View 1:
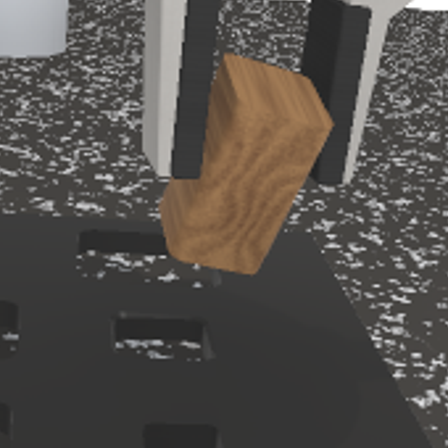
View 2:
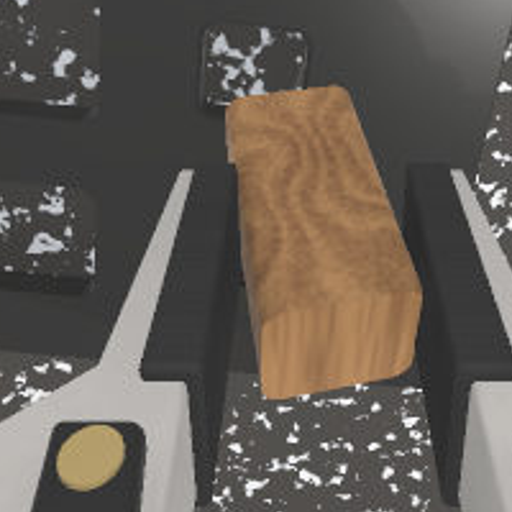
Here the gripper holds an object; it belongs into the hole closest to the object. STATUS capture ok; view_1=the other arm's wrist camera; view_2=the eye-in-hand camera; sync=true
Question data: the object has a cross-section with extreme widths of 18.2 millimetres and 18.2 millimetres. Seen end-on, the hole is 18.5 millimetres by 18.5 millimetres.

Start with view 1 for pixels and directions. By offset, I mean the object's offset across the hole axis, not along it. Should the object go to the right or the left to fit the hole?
It should go to the left.

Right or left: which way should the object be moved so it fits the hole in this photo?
left

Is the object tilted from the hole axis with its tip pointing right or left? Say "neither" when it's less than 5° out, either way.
left

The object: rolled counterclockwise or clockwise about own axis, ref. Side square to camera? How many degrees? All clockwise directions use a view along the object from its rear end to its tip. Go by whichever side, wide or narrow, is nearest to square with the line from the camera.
counterclockwise, 25°

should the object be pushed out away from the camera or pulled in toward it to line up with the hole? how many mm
pulled in toward the camera, 1.3 mm

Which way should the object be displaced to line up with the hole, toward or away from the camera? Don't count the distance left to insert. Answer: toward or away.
toward

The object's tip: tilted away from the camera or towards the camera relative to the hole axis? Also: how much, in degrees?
away, 13°

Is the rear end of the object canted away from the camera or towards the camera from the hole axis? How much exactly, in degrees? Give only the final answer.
towards, 13°

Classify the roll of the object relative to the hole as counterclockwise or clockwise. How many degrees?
counterclockwise, 7°
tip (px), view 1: (208, 237)
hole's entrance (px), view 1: (162, 335)
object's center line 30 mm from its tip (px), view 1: (270, 107)
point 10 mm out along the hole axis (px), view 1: (167, 289)
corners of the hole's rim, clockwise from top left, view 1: (112, 313), (203, 317), (214, 358), (117, 355)
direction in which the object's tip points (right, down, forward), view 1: [-0.42, 0.73, 0.55]
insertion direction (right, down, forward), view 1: [-0.15, 0.90, 0.41]
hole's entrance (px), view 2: (252, 75)
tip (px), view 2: (287, 136)
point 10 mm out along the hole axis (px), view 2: (247, 100)
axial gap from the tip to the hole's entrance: 21.0 mm
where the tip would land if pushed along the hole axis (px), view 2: (290, 78)
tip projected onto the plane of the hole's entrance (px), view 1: (196, 336)

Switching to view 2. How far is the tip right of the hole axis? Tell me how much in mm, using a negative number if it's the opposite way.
6.8
